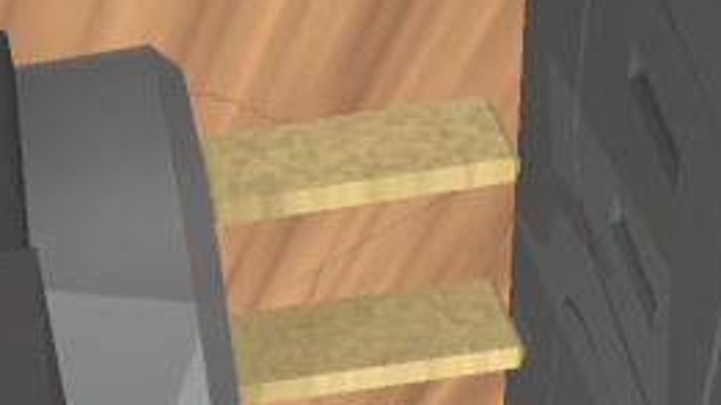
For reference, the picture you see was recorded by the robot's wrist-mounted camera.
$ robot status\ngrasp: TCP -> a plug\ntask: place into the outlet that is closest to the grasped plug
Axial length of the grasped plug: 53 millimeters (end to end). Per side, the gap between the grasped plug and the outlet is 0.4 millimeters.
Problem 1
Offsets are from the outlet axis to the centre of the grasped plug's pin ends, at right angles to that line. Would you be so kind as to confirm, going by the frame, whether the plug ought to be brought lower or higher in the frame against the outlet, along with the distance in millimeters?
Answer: Higher, 0.9 mm
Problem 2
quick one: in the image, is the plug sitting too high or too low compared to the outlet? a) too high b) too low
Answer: b
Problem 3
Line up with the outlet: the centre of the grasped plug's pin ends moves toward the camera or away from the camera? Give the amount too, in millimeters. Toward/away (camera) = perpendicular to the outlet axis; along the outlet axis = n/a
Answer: 1.3 mm toward
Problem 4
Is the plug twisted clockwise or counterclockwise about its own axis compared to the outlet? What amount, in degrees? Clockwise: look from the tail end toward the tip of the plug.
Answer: 16.3° counterclockwise
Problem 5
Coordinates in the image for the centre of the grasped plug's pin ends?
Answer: [507, 231]
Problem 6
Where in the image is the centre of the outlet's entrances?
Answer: [642, 192]
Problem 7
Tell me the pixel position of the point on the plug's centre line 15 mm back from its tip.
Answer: [233, 271]
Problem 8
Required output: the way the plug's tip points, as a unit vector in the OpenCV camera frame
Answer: [0.98, -0.16, -0.11]
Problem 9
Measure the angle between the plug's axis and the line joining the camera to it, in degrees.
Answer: 79.0
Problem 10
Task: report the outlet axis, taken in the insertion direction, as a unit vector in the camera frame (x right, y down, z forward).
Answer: [0.98, -0.17, -0.14]
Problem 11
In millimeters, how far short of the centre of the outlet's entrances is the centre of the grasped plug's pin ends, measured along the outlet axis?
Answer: 7.0 mm
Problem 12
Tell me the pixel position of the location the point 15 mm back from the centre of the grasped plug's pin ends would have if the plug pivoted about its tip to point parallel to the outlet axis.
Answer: [234, 273]
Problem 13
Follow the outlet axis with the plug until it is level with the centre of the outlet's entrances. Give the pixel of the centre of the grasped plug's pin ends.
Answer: [639, 210]
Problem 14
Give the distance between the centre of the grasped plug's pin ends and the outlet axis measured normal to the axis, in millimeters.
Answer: 1.6
